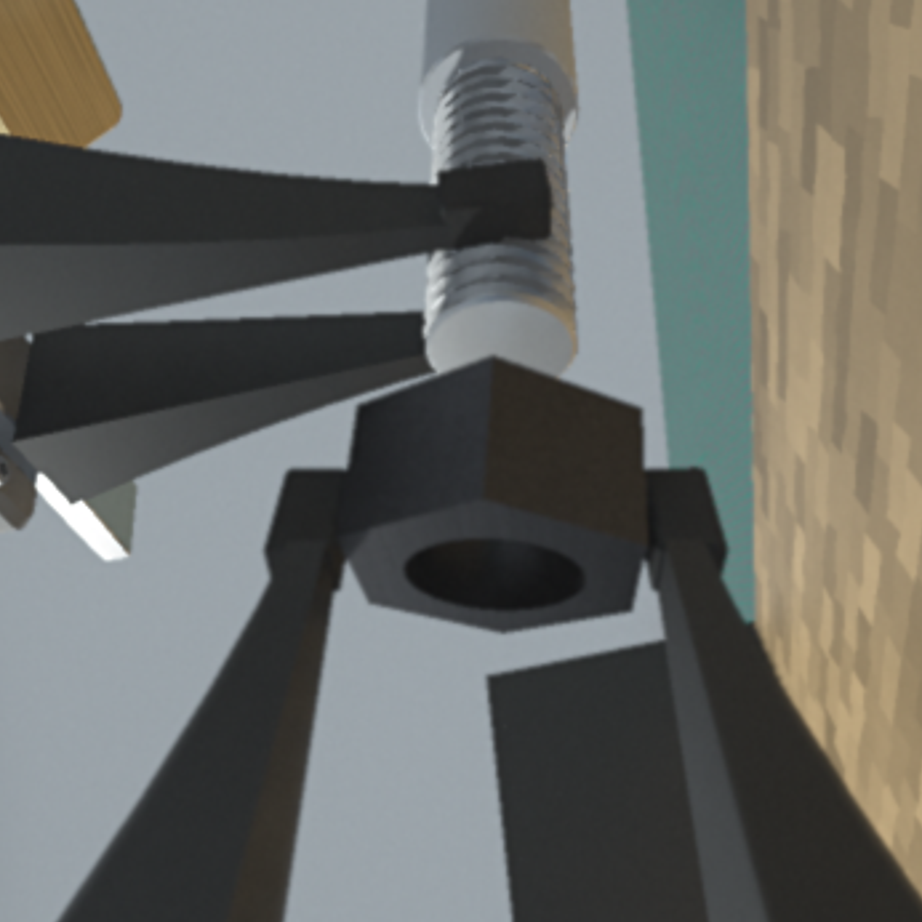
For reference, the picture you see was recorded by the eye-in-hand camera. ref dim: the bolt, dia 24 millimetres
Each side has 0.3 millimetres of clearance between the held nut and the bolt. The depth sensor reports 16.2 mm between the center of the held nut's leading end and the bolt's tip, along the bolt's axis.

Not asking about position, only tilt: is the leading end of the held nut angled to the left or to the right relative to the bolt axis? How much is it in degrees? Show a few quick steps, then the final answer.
Leading end at (502, 448)
20 mm back along its center line: (494, 575)
If it were straight, that would be at (504, 572)
The difference has a component of 9.5 px to the left
At about 7.48 px/mm, that's 9.5 / 7.48 = 1.3 mm
Its back end leans asin(1.3 / 20) = 4° that way, so its leading end points to the right
Answer: right, 4 deg

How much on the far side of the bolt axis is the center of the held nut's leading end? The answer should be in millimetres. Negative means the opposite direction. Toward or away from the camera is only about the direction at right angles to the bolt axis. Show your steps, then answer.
Leading end at (502, 448), bolt at (501, 352)
Gap along the axis ≈ 16.2 mm
Pushed straight on, it lands at (501, 361)
Its miss has a component of 9.1 px further from the camera
Scale that way ≈ 4.28 px/mm
Offset = 9.1 / 4.28 = 2.1 mm
Answer: 2.1
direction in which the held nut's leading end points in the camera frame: [0.06, -0.88, 0.46]
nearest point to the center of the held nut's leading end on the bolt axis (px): (502, 439)
